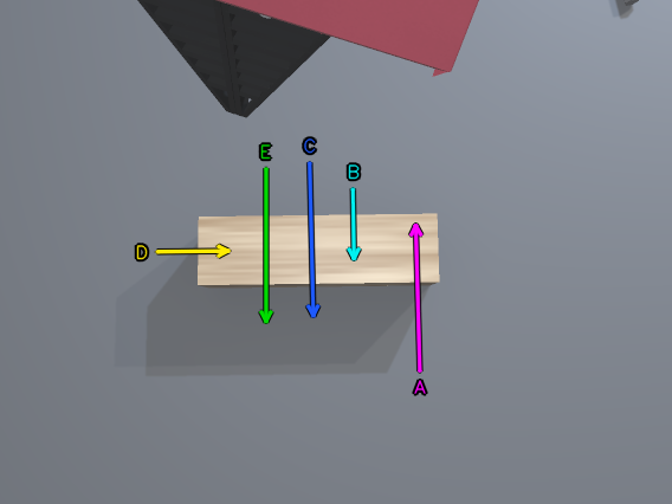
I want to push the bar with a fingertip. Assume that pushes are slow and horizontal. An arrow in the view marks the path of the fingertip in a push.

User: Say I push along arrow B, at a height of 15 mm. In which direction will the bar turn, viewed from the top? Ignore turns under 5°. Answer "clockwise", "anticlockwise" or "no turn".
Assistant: clockwise
